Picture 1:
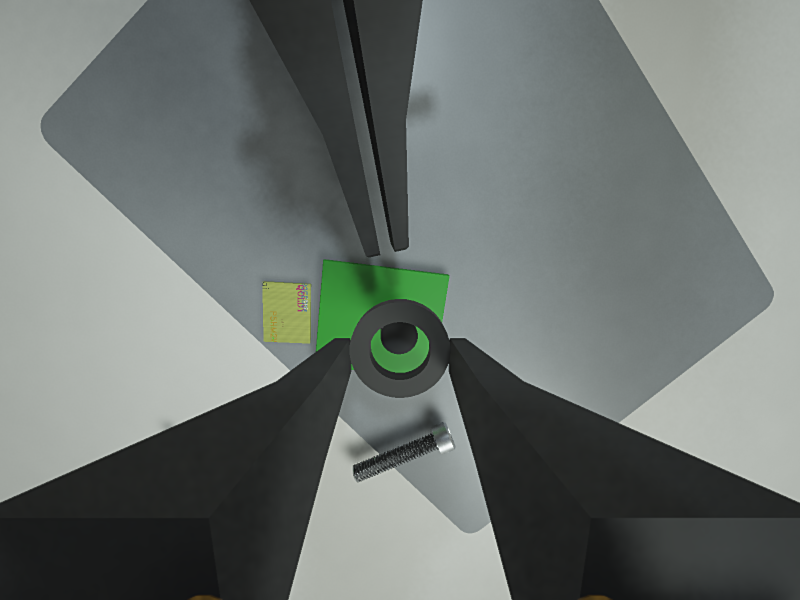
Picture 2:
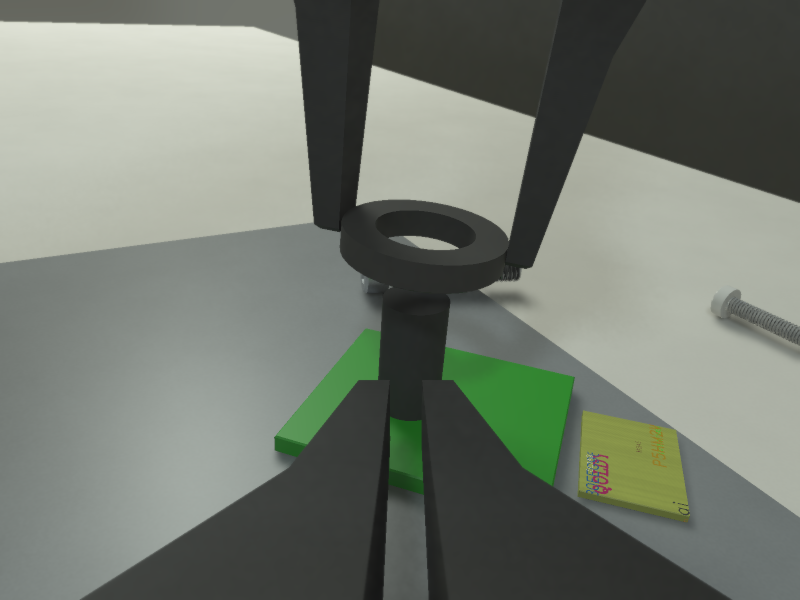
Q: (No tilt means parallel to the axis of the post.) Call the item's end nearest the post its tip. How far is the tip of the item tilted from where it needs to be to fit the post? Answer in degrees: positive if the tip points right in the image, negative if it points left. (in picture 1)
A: +3°

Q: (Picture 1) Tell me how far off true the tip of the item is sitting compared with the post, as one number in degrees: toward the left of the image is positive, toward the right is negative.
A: -3°

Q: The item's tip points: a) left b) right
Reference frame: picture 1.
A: b
